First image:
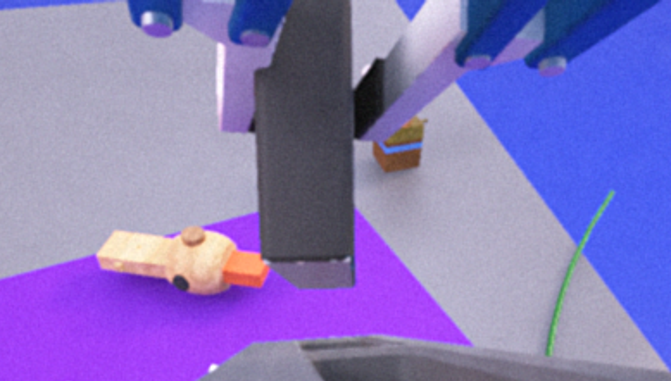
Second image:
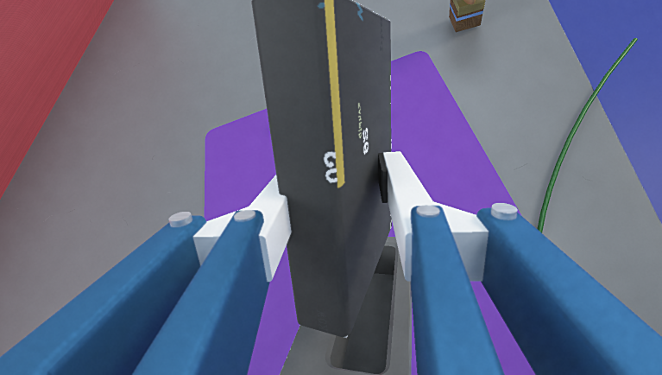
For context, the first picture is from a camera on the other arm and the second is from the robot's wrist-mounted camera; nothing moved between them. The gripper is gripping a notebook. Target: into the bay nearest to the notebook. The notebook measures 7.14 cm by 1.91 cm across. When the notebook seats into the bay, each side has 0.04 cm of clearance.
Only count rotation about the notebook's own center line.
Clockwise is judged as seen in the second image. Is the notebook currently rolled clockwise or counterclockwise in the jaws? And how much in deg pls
clockwise, 17°
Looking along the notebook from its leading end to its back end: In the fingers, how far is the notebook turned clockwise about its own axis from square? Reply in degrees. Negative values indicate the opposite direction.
-17
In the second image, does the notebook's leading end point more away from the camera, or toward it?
away
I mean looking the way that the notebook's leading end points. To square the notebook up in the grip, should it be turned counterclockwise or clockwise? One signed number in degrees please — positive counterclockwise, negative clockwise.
17
